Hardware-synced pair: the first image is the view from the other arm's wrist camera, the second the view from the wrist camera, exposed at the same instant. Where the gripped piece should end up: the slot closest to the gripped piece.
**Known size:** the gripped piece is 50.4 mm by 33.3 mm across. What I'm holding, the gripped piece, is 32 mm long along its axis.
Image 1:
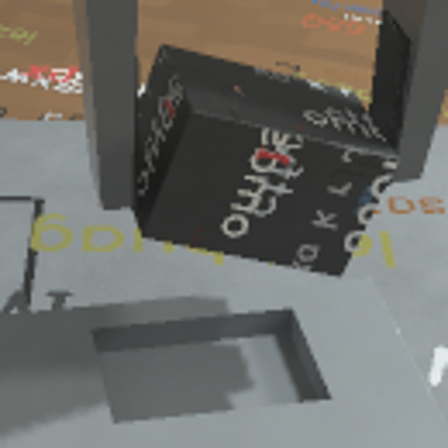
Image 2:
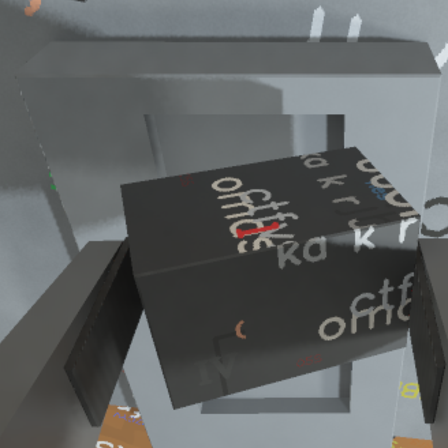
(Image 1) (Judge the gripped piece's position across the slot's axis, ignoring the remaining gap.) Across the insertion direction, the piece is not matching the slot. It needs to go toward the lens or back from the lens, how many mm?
Toward the lens, 7.8 mm.
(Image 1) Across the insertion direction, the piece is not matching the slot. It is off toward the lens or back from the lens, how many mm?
Back from the lens, 7.8 mm.
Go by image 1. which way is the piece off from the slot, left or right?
right
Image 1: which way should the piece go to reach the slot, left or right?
left
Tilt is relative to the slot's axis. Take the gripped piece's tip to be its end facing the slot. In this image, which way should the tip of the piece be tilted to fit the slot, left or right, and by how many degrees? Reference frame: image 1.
Right, 18 degrees
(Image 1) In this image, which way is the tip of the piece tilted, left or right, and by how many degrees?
Left, 18 degrees
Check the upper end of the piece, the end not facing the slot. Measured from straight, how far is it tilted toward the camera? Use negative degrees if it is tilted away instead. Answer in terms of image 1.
-7°
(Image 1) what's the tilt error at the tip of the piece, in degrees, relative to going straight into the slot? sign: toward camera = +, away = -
+7°
